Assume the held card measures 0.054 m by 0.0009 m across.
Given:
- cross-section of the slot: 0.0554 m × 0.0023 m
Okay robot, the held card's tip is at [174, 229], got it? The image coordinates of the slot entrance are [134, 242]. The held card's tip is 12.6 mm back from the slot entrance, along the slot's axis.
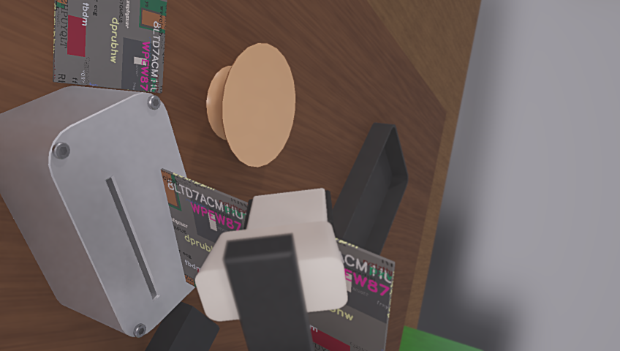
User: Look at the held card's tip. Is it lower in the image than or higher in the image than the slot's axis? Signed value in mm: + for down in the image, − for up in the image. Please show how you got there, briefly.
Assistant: Leading end at [174, 229], slot at [134, 242]
Gap along the axis ≈ 12.6 mm
Pushed straight in, it lands at [151, 222]
Its miss has a component of 23.8 px up in the image
Scale that way ≈ 2.71 px/mm
Offset = 23.8 / 2.71 = 8.8 mm
Final answer: -8.8

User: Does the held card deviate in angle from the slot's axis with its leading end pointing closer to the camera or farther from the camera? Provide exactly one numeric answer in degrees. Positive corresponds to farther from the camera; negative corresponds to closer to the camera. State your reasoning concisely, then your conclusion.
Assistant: If it were straight, the held card would be seen about 47° from end-on
It's seen about 51° from end-on
Its tail end leans 51 - 47 = 4° farther from the camera, so its leading end points closer to the camera
Final answer: -4

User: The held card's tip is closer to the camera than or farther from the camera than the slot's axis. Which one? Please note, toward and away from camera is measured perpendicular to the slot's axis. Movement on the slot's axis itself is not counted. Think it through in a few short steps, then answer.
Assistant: Leading end at [174, 229], slot at [134, 242]
Gap along the axis ≈ 12.6 mm
Pushed straight in, it lands at [151, 222]
Its miss has a component of 8.3 px farther from the camera
Scale that way ≈ 1.99 px/mm
Offset = 8.3 / 1.99 = 4.2 mm
Final answer: farther

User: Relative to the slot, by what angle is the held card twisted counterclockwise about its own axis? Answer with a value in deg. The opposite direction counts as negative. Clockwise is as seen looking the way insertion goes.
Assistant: 0

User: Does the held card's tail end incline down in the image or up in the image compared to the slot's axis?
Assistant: down

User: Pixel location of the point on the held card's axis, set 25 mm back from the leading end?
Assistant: [226, 254]

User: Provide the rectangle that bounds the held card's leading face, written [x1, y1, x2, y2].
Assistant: [160, 171, 186, 279]

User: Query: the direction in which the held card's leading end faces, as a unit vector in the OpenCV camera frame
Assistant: [-0.84, -0.29, 0.46]
